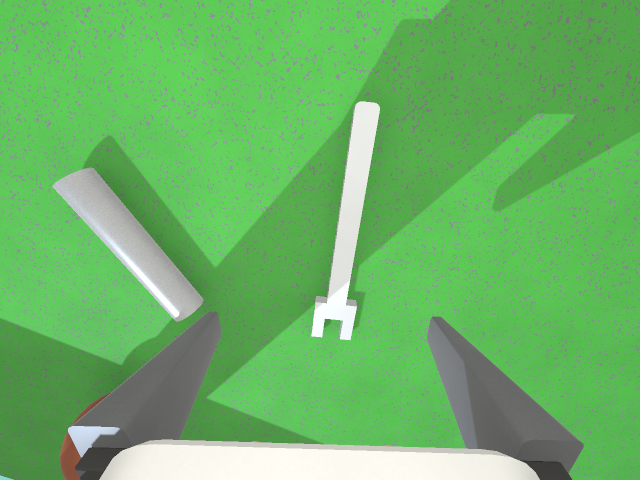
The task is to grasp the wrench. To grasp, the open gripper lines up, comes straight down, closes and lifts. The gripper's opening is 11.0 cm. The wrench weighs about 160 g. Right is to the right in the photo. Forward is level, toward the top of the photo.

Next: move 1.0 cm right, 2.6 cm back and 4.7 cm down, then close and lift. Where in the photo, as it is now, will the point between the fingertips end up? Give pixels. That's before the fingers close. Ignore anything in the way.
(337, 310)

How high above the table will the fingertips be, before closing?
1.0 cm

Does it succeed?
No

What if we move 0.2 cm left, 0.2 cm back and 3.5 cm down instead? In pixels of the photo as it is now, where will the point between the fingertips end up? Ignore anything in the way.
(321, 291)

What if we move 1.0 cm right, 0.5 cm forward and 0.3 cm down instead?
(342, 313)

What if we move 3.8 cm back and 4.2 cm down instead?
(324, 328)

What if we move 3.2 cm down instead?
(324, 291)

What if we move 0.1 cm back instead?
(323, 326)

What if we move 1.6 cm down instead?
(323, 306)

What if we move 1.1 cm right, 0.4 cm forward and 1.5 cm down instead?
(344, 301)
